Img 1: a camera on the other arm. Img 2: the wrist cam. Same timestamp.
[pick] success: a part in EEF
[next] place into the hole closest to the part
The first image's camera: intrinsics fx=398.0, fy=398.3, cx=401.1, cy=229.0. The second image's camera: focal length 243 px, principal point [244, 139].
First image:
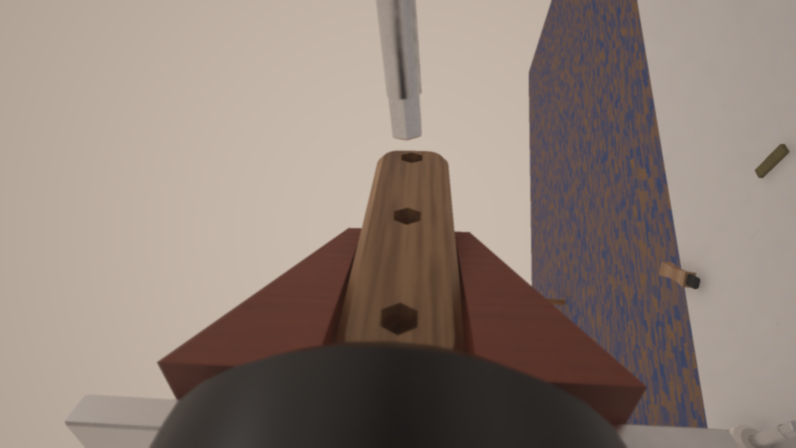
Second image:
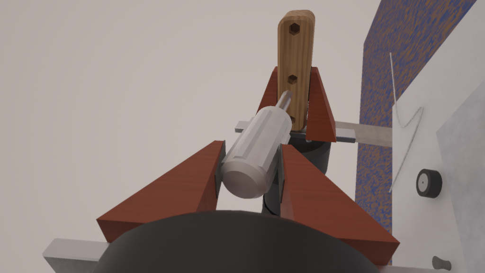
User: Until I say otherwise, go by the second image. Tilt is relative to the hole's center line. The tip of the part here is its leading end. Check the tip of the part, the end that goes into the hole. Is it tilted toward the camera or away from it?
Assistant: Toward the camera
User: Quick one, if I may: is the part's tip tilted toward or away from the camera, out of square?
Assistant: Toward
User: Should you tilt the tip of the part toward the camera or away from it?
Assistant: away
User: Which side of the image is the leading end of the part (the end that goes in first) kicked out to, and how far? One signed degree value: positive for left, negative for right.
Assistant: -5.3°
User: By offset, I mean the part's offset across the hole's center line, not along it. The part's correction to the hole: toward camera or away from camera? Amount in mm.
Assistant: Toward camera, 1.7 mm.
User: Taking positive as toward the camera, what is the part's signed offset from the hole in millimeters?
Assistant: -1.7 mm
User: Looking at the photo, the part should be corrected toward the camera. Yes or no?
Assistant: Yes
